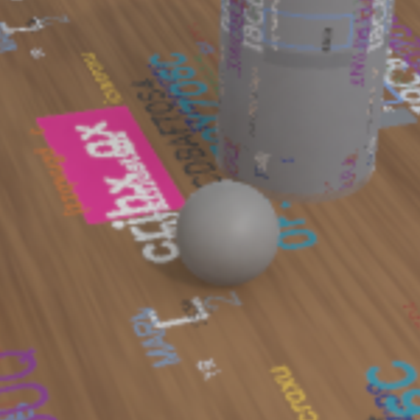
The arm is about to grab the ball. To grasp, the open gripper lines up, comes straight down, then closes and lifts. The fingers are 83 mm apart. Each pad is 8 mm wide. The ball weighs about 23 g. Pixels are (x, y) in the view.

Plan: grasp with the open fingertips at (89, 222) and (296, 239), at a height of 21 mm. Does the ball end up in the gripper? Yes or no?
Yes
